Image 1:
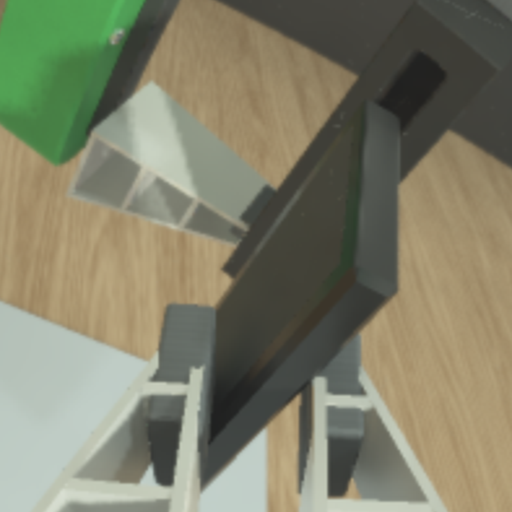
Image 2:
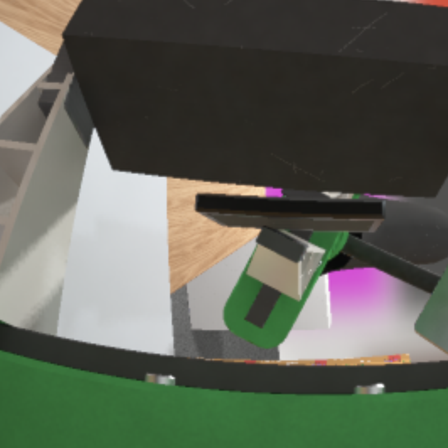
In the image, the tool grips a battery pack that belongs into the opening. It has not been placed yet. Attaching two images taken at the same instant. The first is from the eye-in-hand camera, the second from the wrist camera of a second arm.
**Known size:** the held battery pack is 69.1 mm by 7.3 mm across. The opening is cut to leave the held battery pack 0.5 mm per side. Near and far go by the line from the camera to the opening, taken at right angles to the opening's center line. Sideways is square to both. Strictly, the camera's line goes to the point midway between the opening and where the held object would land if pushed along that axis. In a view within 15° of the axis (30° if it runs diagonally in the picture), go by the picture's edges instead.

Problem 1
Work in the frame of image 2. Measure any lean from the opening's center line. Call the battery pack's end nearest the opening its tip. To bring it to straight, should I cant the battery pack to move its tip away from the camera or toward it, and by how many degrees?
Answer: Tip away from the camera, 20°
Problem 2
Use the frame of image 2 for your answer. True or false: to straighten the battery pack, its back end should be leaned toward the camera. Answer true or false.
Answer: true
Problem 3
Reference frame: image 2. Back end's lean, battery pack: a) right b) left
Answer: a
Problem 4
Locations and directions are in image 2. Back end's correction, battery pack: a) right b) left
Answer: b
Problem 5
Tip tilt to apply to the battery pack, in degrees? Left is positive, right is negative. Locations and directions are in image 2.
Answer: -7°
